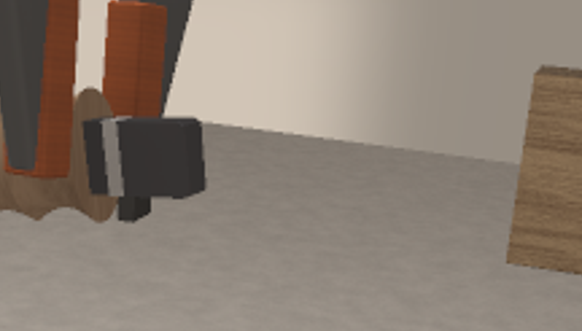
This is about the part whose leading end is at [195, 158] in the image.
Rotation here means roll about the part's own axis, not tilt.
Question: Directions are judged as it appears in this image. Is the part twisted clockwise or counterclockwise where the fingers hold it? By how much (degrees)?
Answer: counterclockwise, 9°

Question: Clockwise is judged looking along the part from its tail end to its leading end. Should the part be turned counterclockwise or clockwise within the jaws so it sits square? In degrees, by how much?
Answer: counterclockwise, 9°

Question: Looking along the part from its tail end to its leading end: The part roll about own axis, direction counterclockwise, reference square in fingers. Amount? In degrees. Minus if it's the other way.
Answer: -9

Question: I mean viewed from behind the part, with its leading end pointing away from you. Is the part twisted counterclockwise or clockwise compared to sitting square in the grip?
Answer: clockwise
